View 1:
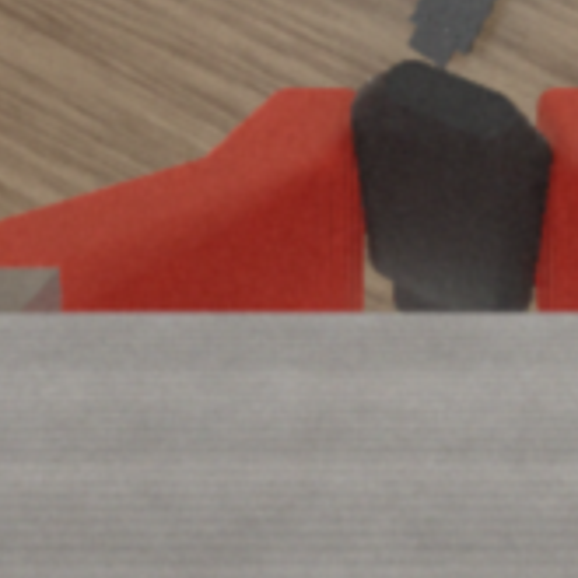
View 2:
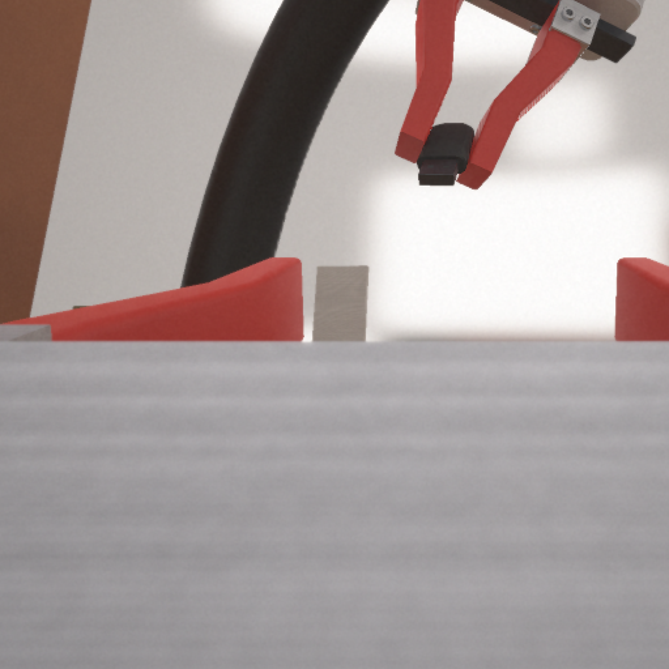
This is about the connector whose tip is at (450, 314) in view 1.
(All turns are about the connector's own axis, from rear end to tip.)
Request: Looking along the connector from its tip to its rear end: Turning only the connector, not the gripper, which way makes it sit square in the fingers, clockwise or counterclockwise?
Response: Clockwise

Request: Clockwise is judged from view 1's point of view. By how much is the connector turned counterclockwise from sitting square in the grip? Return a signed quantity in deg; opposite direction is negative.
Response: -25

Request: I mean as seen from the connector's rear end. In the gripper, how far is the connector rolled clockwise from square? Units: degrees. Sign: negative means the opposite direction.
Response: 25

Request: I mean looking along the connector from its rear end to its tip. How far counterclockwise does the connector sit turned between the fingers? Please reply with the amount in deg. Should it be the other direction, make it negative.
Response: -25
